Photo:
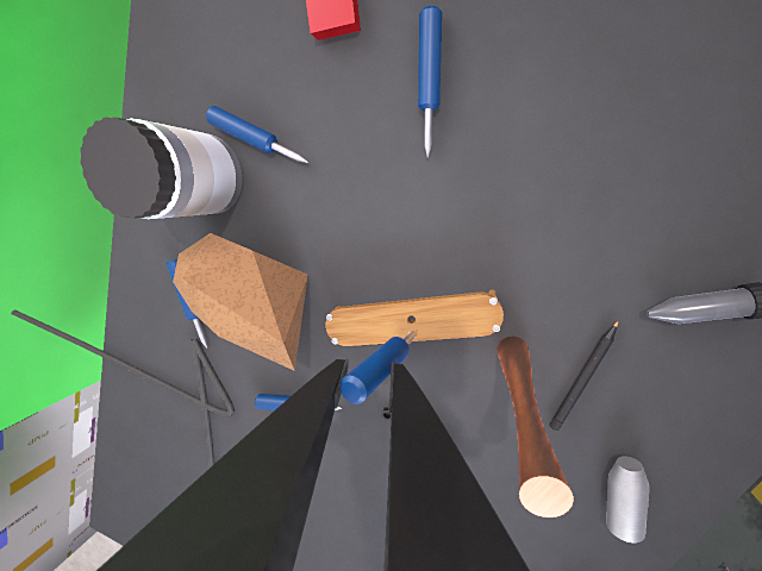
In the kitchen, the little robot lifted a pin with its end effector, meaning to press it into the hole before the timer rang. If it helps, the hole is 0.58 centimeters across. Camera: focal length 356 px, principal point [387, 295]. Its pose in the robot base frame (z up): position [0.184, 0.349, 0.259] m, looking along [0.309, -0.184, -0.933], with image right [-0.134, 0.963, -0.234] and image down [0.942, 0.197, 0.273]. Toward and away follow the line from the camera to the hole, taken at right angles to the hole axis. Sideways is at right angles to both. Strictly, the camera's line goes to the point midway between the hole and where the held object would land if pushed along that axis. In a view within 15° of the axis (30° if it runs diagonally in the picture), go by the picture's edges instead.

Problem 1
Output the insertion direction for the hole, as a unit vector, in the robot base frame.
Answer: [0.00, 0.00, -1.00]
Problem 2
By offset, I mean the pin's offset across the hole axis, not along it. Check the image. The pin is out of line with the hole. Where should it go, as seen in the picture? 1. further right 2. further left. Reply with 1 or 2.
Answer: 2
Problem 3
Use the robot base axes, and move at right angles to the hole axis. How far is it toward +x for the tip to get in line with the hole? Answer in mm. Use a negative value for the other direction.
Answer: 5.0
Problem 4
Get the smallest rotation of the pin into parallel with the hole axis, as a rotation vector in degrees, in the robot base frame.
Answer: [-12, -1, 0]
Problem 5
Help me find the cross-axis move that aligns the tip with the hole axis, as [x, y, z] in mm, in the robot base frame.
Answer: [5.0, -8.0, 0.0]
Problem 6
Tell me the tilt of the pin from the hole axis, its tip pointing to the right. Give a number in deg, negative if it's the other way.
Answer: 11
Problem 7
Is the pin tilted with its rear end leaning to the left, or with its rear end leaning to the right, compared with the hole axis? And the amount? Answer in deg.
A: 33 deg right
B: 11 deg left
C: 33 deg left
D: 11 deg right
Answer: B
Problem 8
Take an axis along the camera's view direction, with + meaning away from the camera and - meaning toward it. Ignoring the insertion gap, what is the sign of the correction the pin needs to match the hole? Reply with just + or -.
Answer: +
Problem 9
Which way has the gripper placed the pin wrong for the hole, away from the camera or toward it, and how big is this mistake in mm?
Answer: Toward the camera, 6.8 mm.
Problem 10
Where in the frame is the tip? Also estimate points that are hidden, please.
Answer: [417, 330]
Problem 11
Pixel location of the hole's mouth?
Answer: [411, 319]
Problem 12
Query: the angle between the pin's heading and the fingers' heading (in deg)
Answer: 23
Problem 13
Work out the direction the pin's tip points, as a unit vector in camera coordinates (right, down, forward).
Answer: [0.42, -0.24, 0.87]
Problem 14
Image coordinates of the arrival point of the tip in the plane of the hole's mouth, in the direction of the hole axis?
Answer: [423, 315]
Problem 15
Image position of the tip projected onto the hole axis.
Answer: [404, 334]
